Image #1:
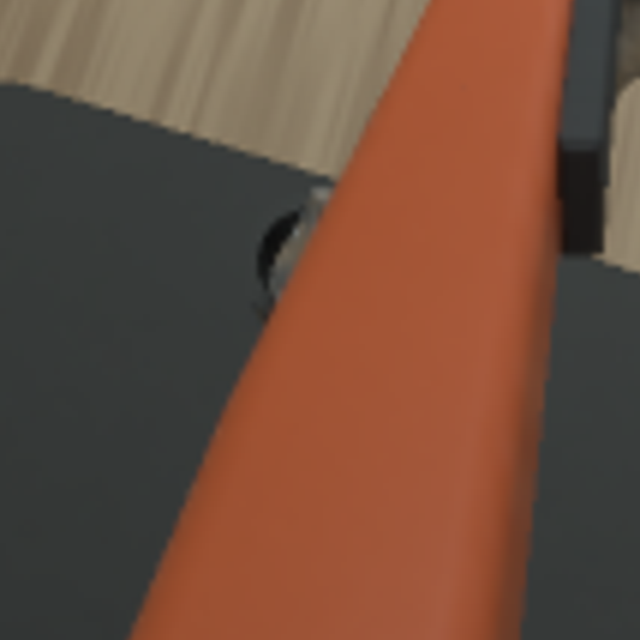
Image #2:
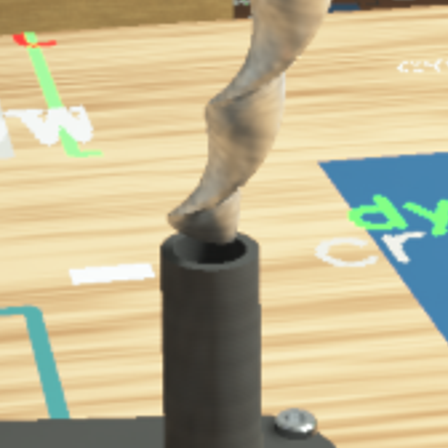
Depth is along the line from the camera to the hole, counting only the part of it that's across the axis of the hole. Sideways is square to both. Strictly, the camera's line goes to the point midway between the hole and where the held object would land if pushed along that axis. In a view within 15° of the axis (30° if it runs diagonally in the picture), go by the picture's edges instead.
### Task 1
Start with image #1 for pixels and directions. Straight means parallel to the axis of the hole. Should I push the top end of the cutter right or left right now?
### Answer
Left

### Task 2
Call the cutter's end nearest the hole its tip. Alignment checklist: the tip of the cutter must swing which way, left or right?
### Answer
right

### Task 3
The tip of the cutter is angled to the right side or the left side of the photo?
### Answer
It is angled to the left side.

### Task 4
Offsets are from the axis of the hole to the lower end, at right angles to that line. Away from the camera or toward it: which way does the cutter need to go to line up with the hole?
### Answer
away

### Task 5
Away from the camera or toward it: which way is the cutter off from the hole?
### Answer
toward

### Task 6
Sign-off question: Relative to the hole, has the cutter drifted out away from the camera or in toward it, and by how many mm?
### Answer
In toward the camera, 1.0 mm
